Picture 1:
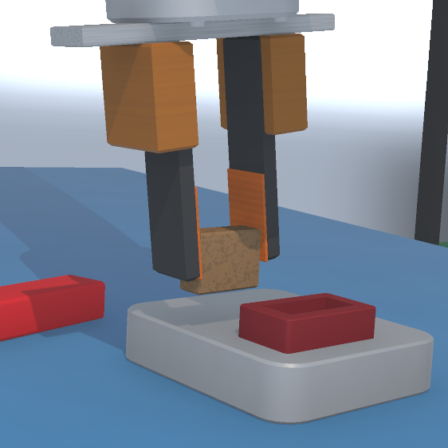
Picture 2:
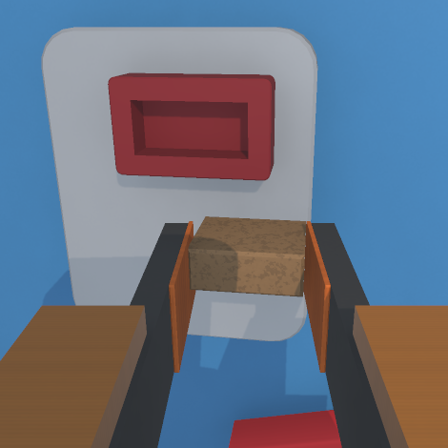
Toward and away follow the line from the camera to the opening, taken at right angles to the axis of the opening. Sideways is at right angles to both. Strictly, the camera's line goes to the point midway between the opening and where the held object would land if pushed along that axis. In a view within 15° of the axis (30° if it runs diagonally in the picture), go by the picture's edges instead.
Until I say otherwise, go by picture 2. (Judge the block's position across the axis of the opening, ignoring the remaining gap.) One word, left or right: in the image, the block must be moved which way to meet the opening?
left
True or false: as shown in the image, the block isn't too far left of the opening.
True
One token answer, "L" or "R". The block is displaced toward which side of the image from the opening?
R
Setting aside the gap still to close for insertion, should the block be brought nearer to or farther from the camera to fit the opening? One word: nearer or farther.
nearer
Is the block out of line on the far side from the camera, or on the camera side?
On the far side from the camera, 15 mm.
